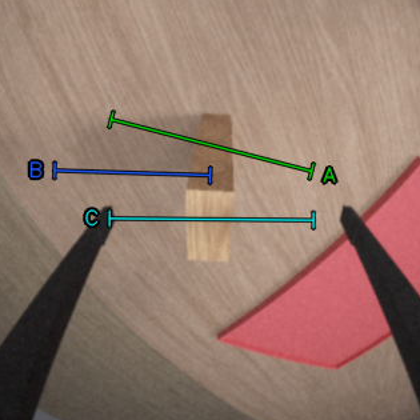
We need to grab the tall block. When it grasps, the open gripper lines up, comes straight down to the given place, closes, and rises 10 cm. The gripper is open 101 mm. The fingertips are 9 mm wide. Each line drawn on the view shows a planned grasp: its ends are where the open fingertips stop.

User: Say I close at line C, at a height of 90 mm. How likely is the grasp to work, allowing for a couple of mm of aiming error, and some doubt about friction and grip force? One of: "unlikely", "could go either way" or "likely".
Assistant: likely
